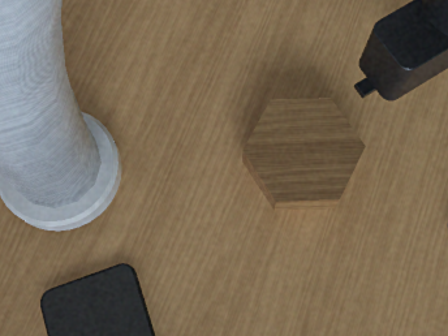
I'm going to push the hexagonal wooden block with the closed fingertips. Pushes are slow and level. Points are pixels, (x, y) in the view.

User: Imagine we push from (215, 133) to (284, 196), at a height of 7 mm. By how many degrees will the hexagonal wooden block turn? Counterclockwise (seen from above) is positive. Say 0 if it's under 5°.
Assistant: 46
